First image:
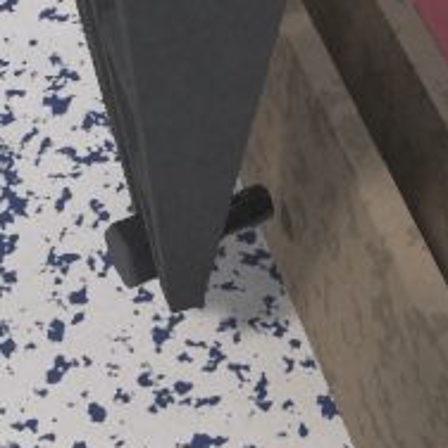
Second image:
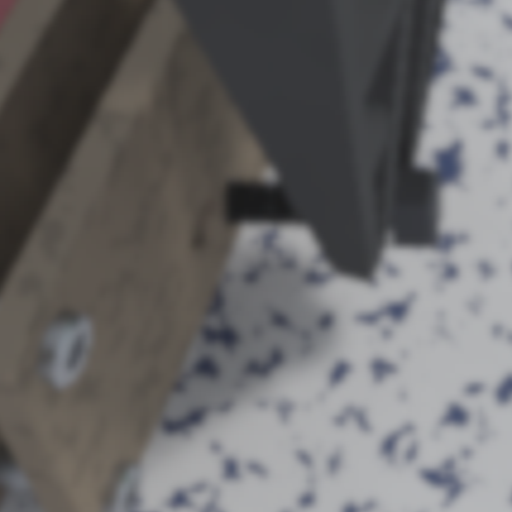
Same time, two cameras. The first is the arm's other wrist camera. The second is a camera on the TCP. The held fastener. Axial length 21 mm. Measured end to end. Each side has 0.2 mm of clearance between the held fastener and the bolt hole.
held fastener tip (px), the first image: [264, 201]
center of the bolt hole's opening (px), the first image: [284, 219]
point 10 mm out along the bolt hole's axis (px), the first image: [213, 239]
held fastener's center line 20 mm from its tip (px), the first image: [124, 255]
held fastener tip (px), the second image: [228, 201]
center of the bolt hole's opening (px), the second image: [203, 224]
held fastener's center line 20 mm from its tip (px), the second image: [430, 209]
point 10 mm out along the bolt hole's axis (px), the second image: [297, 249]
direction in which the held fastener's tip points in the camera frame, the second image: [-1.00, -0.03, 0.09]
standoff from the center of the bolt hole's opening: 3.0 mm
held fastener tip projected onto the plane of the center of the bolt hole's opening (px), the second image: [199, 194]
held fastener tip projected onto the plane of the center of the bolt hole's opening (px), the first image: [287, 195]

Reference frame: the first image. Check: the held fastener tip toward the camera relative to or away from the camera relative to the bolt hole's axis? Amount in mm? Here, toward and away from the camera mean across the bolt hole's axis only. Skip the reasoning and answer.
toward, 4.4 mm

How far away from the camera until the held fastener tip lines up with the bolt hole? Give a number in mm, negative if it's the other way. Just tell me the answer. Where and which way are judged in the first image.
4.4

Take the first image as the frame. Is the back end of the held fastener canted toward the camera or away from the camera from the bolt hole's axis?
toward

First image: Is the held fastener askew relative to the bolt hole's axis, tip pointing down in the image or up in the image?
up

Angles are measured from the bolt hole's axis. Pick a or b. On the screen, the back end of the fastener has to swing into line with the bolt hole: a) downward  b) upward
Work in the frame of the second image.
a

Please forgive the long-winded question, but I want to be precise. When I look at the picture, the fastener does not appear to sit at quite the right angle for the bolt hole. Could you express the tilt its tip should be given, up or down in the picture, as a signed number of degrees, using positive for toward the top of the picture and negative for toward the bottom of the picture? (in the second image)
+12°
